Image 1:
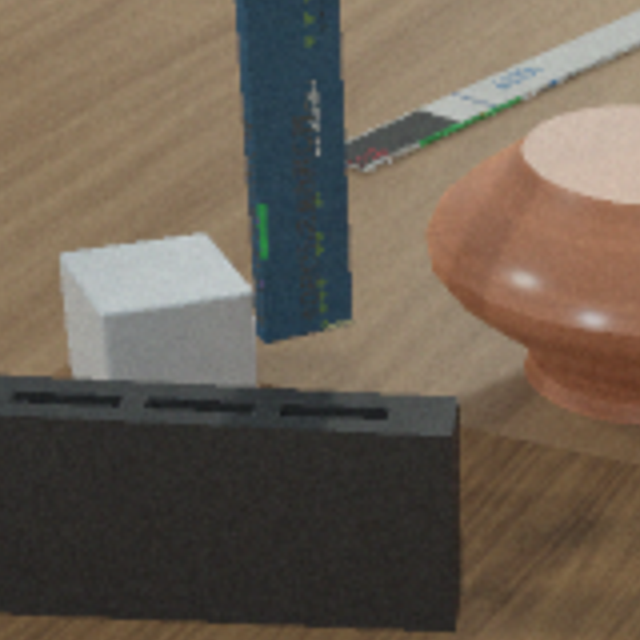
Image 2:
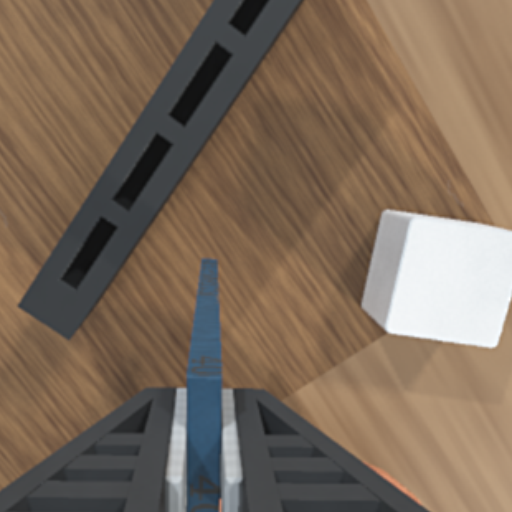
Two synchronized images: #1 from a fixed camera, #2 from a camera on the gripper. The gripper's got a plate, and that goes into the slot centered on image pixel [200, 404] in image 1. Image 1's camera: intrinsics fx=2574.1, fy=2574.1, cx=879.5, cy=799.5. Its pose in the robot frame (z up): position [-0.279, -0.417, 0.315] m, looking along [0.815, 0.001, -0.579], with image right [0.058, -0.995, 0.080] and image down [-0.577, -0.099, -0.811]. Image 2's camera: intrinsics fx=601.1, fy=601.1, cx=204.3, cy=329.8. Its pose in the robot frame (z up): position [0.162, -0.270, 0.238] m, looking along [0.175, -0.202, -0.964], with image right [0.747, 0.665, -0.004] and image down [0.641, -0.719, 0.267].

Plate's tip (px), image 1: (305, 330)
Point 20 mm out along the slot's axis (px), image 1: (193, 306)
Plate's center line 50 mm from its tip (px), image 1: (292, 86)
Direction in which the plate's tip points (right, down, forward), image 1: [-0.08, 0.80, 0.59]
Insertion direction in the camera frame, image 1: [-0.08, 0.81, 0.58]
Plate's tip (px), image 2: (209, 295)
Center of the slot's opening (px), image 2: (142, 172)
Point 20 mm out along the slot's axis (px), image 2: (132, 173)
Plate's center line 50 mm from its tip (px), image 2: (207, 352)
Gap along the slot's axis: 1.1 mm
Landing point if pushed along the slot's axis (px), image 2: (209, 294)
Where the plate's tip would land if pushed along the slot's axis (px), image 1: (305, 335)

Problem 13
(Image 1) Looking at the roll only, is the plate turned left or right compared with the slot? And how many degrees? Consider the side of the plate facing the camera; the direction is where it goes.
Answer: Right, 35 degrees

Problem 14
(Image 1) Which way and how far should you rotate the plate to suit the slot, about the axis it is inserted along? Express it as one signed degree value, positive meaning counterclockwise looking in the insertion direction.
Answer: -35°

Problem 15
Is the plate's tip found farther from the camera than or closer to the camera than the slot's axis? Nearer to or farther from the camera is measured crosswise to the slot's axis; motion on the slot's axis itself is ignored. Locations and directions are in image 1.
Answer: Farther

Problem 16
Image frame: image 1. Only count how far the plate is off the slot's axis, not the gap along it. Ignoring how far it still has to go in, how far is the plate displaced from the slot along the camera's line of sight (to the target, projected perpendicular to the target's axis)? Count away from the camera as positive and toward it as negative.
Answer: +28.3 mm

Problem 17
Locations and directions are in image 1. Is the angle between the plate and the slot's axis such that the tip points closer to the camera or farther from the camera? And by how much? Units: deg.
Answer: Farther, 1 degree

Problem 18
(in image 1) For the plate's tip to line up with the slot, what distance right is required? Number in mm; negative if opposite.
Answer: -20.5

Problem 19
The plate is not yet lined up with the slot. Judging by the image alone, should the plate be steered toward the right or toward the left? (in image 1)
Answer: Toward the left
